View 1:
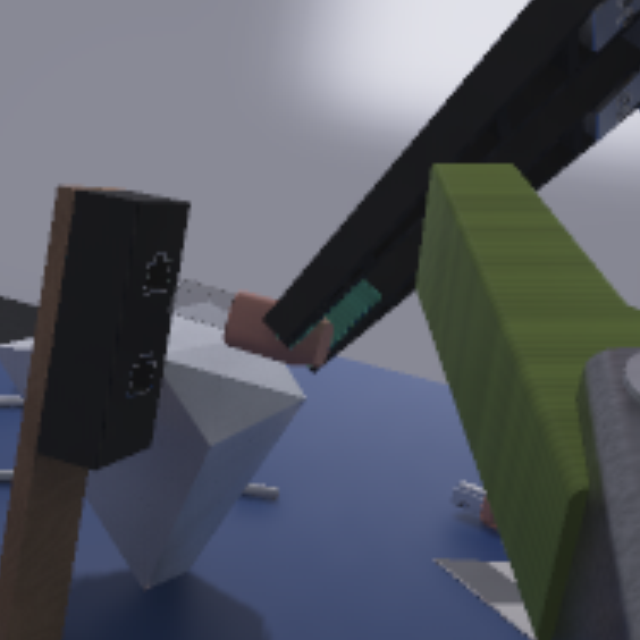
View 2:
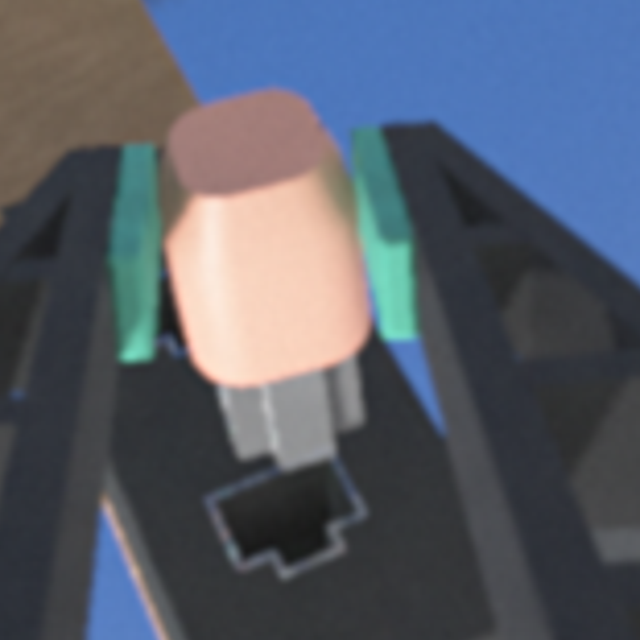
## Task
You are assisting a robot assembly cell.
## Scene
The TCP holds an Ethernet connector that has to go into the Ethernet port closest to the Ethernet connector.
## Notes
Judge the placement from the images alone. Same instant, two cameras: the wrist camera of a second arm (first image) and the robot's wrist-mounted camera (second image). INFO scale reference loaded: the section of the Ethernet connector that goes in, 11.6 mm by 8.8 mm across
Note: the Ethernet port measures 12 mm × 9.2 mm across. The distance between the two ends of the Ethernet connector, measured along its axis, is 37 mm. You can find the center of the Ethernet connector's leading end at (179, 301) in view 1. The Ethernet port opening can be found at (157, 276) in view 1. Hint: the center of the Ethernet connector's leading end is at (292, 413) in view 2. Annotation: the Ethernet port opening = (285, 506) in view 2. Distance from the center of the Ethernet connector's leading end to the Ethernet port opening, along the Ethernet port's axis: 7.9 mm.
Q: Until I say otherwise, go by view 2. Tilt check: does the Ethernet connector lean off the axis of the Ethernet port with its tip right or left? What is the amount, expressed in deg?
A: Right, 3°

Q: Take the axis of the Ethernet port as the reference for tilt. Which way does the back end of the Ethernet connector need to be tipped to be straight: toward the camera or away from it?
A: The back end needs to be tipped toward the camera.

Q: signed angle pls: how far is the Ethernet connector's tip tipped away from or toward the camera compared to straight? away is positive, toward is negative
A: -3°

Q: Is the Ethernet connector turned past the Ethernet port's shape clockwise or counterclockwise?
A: clockwise

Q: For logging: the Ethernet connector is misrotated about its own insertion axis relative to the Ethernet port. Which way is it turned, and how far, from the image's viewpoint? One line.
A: clockwise 10 degrees

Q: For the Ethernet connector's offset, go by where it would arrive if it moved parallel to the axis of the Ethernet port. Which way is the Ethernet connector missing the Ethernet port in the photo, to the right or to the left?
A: It's missing it to the right.

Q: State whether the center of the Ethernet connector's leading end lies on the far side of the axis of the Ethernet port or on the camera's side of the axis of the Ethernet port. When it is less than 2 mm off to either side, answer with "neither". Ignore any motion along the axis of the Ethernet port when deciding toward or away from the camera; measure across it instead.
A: Far side

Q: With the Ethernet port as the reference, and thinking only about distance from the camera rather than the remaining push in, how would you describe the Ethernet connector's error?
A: Further from the camera than the target
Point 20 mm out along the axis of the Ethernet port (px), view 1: (233, 293)
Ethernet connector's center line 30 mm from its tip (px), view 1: (296, 336)
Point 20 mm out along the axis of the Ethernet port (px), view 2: (276, 391)
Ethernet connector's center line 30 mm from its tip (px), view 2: (255, 199)
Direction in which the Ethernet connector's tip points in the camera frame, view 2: [0.13, 0.73, 0.67]
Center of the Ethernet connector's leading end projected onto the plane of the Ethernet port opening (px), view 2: (295, 457)
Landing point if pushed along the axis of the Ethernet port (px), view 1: (149, 294)

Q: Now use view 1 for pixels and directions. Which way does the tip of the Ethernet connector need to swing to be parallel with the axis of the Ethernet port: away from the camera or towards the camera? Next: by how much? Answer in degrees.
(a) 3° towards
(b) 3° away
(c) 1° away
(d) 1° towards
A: b

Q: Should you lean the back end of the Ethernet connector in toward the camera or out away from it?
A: toward
